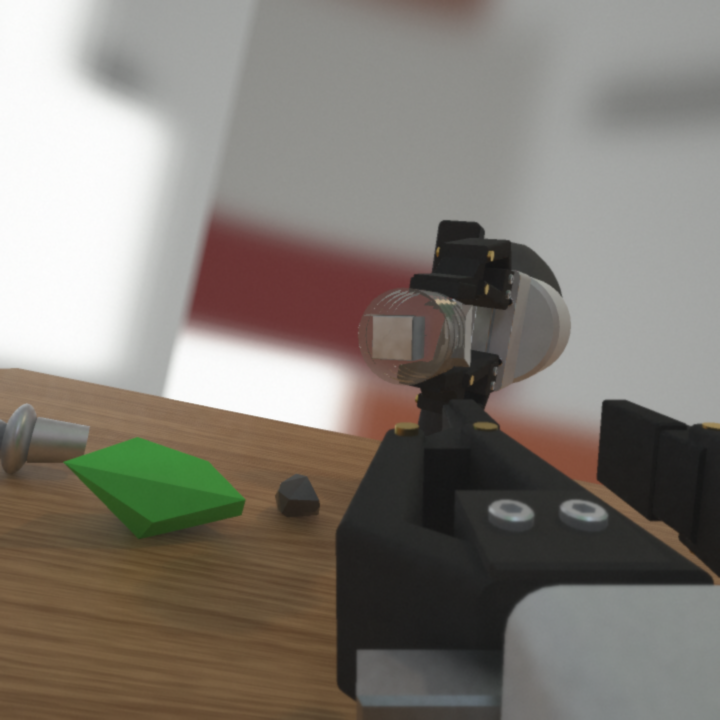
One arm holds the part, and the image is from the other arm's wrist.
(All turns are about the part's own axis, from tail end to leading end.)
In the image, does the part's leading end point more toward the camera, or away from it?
toward
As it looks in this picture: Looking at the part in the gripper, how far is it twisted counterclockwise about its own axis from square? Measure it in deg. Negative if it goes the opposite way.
7
